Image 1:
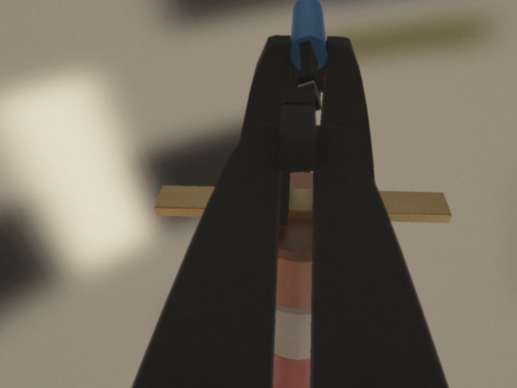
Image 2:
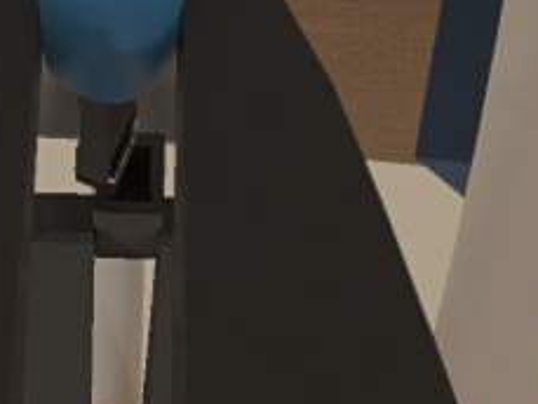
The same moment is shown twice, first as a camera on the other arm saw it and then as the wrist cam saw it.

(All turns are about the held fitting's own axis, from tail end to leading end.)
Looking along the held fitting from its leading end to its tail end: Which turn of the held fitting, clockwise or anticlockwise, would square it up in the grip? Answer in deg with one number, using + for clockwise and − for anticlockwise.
21
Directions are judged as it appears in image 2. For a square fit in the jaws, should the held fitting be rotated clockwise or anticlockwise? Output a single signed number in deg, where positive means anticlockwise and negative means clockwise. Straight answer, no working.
21
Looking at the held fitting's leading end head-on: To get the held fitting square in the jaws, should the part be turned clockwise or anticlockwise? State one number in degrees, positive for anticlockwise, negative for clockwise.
-21
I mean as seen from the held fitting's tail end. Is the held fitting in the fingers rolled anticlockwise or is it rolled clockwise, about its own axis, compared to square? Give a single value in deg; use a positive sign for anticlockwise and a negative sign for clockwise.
-21
